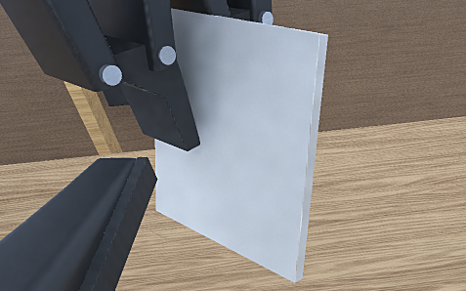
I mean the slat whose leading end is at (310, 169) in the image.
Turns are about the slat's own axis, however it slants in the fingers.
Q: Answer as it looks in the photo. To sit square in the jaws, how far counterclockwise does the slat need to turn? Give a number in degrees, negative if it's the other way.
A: 17.8
